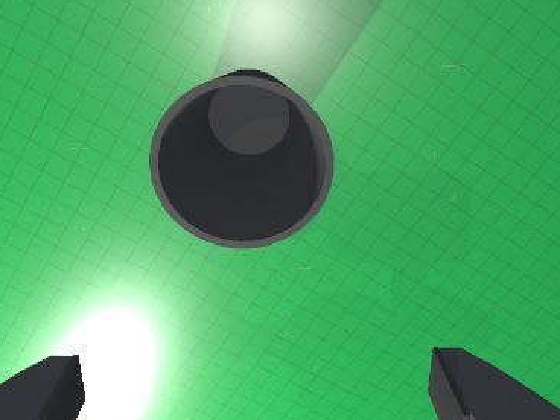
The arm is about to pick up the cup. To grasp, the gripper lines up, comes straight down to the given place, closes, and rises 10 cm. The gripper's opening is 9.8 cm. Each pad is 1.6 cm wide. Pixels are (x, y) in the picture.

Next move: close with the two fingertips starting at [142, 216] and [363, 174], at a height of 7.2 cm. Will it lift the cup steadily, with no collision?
Yes
